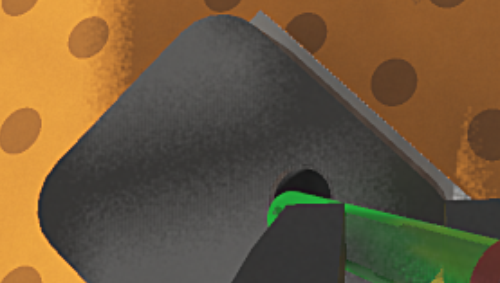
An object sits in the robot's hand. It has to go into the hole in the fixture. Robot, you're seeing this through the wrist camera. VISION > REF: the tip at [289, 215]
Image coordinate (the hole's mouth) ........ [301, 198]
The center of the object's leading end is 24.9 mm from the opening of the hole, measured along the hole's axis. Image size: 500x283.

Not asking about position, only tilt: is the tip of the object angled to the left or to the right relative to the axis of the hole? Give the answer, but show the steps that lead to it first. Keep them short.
Tip at [289, 215]
50 mm back along its center line: [381, 247]
If it were straight, that would be at [221, 244]
The difference has a component of 155.0 px to the right
At about 7.45 px/mm, that's 155.0 / 7.45 = 20.8 mm
Its tail end leans asin(20.8 / 50) = 25° that way, so its tip points to the left
Final answer: Left
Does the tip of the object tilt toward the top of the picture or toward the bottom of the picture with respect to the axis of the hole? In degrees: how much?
1 deg up
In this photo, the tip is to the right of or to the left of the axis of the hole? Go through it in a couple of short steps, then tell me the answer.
Tip at [289, 215], hole at [301, 198]
Gap along the axis ≈ 24.9 mm
Pushed straight in, it lands at [309, 206]
Its miss has a component of 7.8 px to the right
Scale that way ≈ 4.52 px/mm
Offset = 7.8 / 4.52 = 1.7 mm
Final answer: Right
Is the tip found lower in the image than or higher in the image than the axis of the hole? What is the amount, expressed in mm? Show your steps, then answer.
Tip at [289, 215], hole at [301, 198]
Gap along the axis ≈ 24.9 mm
Pushed straight in, it lands at [309, 206]
Its miss has a component of 7.9 px toward the bottom of the picture
Scale that way ≈ 4.85 px/mm
Offset = 7.9 / 4.85 = 1.6 mm
Final answer: 1.6 mm lower
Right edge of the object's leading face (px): [309, 214]
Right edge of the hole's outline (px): [330, 198]
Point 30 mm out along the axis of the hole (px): [275, 207]
